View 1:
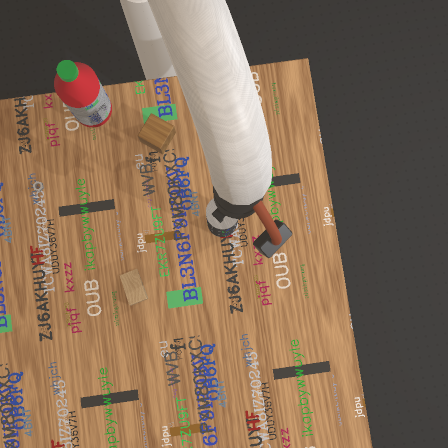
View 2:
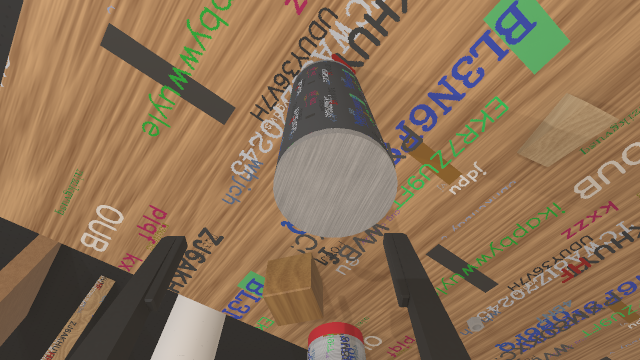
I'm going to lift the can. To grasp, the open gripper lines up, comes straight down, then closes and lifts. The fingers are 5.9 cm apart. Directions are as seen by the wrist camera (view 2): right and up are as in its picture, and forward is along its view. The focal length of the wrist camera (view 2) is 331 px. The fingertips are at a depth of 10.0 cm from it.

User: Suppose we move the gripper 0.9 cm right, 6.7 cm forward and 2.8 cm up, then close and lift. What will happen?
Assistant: A finger hits the can on the way in.
